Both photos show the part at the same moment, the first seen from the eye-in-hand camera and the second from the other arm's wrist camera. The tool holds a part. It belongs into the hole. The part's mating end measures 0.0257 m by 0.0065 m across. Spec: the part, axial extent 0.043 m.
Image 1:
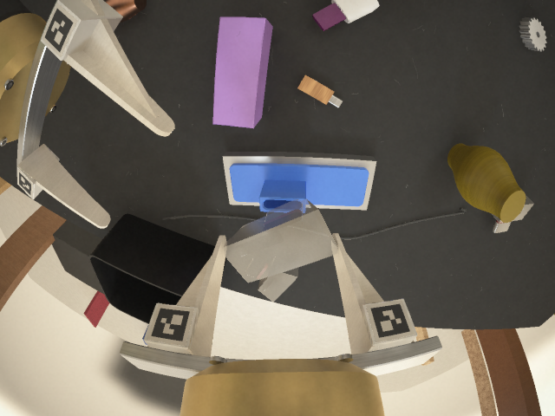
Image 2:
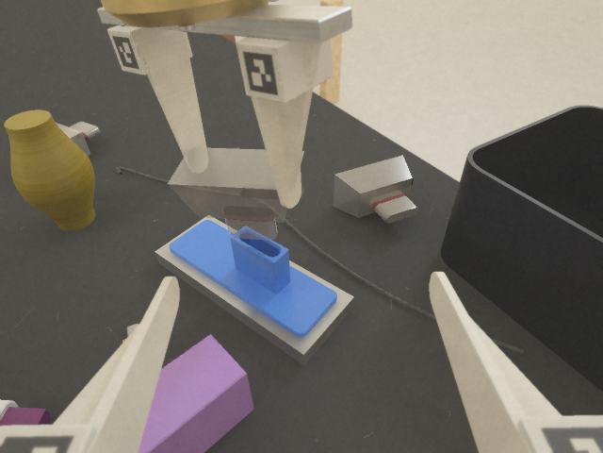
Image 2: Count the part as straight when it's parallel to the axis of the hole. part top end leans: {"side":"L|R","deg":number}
{"side":"L","deg":4}

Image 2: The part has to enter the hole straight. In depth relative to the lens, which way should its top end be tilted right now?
Away from the lens

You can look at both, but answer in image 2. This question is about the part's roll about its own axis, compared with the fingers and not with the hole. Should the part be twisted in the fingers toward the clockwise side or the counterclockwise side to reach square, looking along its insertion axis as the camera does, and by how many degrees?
the clockwise side, 28 degrees

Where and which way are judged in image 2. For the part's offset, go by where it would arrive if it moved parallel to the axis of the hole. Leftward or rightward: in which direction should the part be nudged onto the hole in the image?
Rightward

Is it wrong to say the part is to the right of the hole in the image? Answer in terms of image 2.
Yes

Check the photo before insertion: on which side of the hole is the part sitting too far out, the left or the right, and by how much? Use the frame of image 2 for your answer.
The left, 2 mm

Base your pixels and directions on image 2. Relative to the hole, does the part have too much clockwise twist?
No.

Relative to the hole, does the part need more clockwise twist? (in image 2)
Yes.
